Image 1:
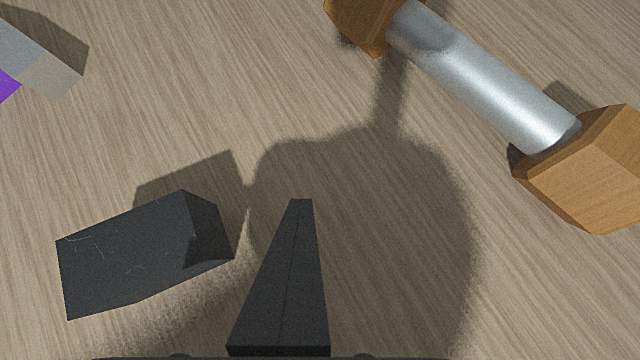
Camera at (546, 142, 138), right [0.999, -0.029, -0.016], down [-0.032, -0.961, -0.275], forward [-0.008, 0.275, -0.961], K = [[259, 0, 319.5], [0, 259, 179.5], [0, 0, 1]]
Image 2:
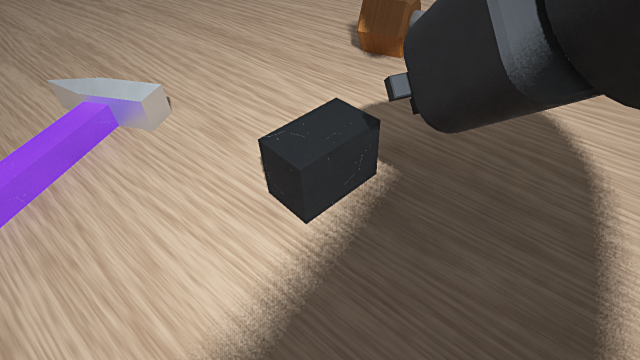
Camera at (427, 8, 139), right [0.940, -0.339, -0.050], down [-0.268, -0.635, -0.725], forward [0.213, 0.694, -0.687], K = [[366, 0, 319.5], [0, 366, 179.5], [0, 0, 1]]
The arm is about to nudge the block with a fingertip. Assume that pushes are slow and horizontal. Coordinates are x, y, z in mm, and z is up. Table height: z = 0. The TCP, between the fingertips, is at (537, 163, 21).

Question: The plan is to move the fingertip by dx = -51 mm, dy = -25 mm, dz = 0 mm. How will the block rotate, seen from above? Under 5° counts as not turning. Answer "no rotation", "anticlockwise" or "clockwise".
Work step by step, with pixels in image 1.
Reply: The push goes from (302, 205) to (185, 266).
In image 1, it goes mostly left.
The center of mass is at (157, 251). Projected to the push's height, it's at (152, 251).
The push's line passes below the center of mass.
Pushing left, below the center of mass, turns it clockwise.
Answer: clockwise
